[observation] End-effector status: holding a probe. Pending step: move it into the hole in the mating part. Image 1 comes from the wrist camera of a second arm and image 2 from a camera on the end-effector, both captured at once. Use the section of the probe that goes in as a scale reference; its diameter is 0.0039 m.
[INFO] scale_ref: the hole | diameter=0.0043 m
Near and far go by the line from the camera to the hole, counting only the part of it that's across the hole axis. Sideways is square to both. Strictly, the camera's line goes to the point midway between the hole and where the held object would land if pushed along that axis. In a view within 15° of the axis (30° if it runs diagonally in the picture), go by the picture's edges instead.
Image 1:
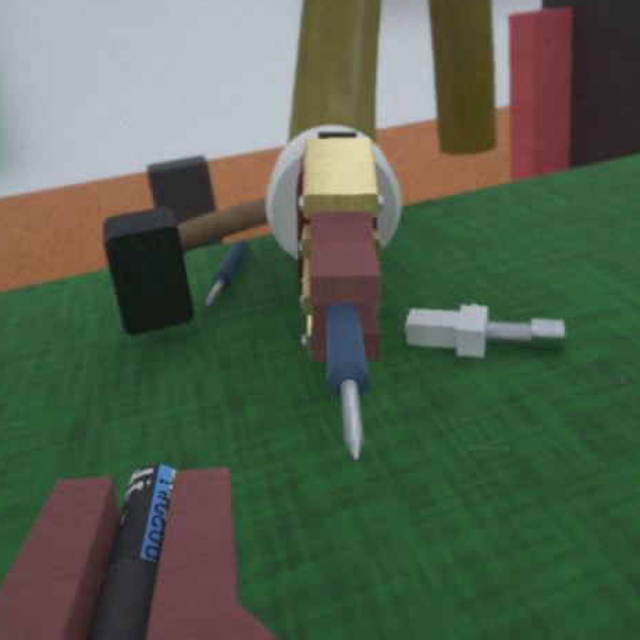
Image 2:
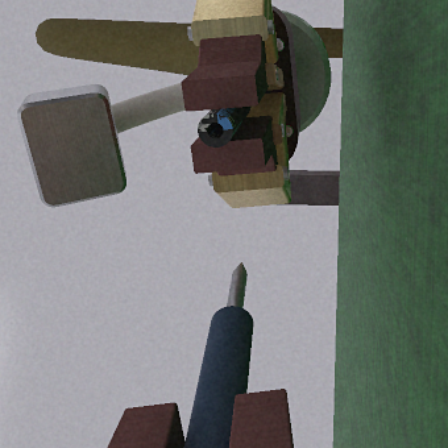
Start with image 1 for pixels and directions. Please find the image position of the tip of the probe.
(355, 459)
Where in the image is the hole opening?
(156, 486)
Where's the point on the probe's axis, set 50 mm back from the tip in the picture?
(344, 333)
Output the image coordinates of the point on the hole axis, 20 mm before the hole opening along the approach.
(172, 412)
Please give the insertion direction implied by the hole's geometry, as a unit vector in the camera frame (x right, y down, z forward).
[0.10, 0.33, -0.94]
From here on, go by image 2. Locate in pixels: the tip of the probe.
(241, 263)
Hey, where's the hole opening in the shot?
(215, 130)
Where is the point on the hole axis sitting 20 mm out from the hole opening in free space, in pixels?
(199, 148)
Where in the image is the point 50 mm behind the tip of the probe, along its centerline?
(220, 403)
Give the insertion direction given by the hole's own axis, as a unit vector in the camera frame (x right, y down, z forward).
[-0.04, -0.23, 0.97]
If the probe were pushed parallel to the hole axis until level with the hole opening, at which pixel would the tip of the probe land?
(244, 252)
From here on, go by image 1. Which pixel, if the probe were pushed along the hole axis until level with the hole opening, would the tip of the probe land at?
(361, 486)
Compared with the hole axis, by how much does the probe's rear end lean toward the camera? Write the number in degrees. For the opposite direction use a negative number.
-2
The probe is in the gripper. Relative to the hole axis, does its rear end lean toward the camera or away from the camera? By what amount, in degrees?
away, 2°
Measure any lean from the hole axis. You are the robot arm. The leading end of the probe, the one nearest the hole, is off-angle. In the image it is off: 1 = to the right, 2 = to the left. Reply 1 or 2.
2
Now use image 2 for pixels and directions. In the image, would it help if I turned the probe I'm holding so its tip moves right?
Yes
